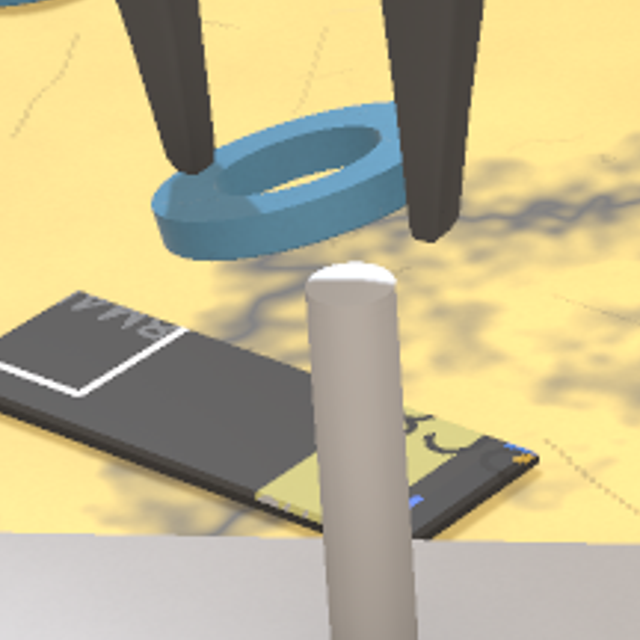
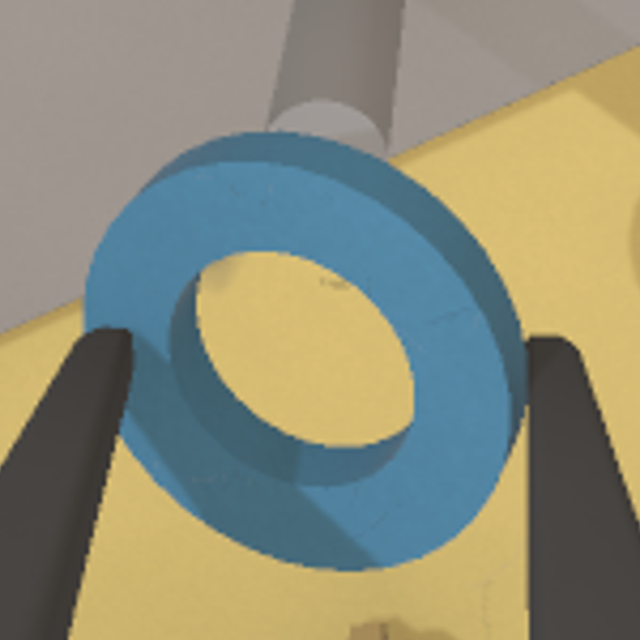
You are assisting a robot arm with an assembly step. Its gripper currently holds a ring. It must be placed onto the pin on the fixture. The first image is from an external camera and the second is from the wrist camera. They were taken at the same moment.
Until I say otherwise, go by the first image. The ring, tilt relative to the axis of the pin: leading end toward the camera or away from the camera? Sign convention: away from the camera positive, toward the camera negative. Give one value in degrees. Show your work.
If it were straight, the ring would be seen about 62° from end-on
It's seen about 74° from end-on
Its tail end leans 74 - 62 = 12° away from the camera, so its leading end points toward the camera
=> -12

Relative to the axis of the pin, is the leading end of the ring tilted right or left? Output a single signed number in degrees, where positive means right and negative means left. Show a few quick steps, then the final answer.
Leading end at [310, 200]
10 mm back along its center line: [279, 103]
If it were straight, that would be at [303, 107]
The difference has a component of 23.7 px left
At about 10.65 px/mm, that's 23.7 / 10.65 = 2.2 mm
Its tail end leans asin(2.2 / 10) = 13° that way, so its leading end points right
=> 13

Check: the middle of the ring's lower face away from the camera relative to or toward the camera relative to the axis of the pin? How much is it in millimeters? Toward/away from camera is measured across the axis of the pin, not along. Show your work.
The first image: leading end at [310, 200], pin at [350, 284]
The second image: leading end at [314, 333], pin at [324, 157]
Let g be the gap along the axis, d the offset away from the first image's camera, and s the offset to the right in the first image
s ≈ -3.3 mm
In the first image it looks 8.3 mm out along the axis: 0.88 g + 0.48 d = 8.3
In the second image it looks 10.9 mm out along the axis: 0.52 g - 0.58 d - 0.63 s = 10.9
Solving: g = 11.9 mm, d = -4.5 mm
=> Toward, 4.5 mm
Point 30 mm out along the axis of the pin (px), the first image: [331, 7]
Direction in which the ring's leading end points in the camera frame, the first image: [0.25, 0.92, 0.29]
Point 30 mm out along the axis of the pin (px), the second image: [276, 443]
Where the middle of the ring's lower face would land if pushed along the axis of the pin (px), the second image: [329, 229]
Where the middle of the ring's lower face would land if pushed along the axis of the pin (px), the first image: [318, 309]
